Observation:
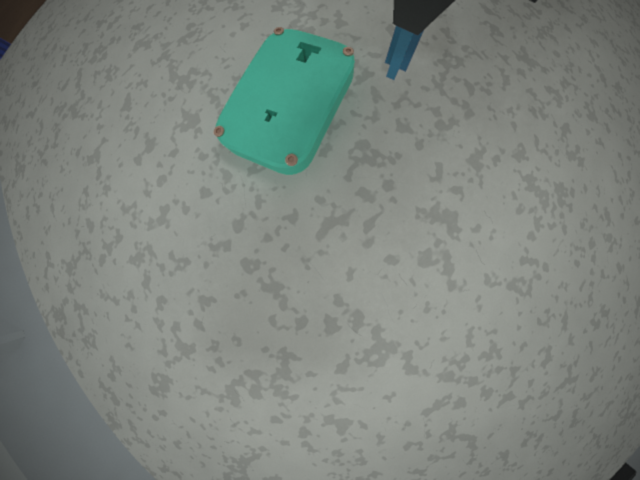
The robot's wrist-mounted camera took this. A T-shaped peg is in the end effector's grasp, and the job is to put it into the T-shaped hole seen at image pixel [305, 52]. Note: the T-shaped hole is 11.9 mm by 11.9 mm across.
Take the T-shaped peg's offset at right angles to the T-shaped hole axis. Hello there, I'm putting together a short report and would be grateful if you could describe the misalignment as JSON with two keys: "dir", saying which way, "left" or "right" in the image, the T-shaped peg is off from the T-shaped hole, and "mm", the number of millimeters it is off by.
{"dir": "right", "mm": 42}
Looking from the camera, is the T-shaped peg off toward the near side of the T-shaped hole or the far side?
Near side
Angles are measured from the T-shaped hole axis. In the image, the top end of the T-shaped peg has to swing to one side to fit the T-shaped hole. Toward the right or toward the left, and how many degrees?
Toward the left, 1.7°
